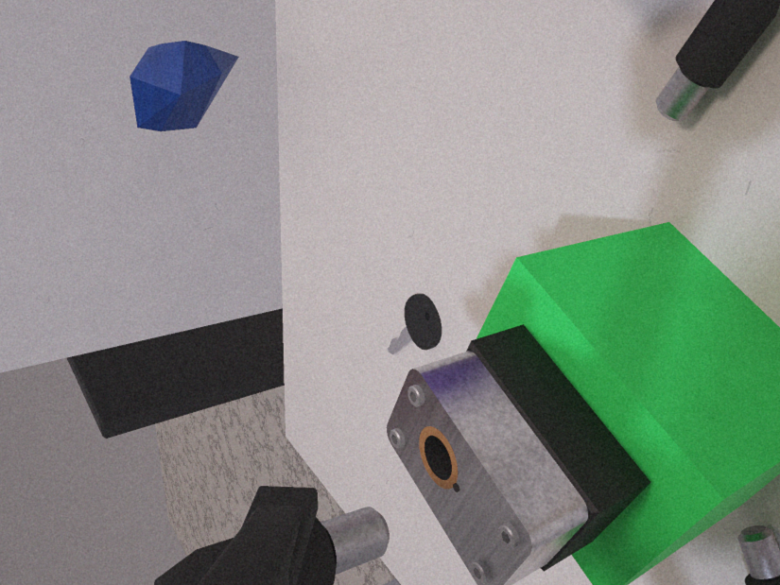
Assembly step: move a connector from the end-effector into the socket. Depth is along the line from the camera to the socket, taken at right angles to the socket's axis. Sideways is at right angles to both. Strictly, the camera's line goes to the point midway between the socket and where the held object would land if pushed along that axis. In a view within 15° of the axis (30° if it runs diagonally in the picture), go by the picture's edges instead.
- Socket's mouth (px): (437, 457)
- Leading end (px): (379, 529)
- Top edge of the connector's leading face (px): (374, 512)
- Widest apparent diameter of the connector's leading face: 36 px
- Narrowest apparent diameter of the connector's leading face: 17 px
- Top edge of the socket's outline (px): (428, 436)
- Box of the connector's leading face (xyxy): [370, 511, 389, 546]
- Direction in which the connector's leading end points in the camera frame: [0.77, -0.11, 0.63]
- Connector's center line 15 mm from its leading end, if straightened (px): (311, 561)
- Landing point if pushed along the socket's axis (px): (462, 490)

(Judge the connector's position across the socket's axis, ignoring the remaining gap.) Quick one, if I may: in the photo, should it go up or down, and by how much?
Up, 8.6 mm

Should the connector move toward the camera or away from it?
away

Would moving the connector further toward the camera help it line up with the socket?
No

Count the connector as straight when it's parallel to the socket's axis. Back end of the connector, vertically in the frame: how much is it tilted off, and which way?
5°, up

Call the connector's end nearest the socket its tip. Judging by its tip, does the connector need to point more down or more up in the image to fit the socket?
up

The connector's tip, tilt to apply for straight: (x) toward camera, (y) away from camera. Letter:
x

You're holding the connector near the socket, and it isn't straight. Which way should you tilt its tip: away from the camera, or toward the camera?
toward
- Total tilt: 7°
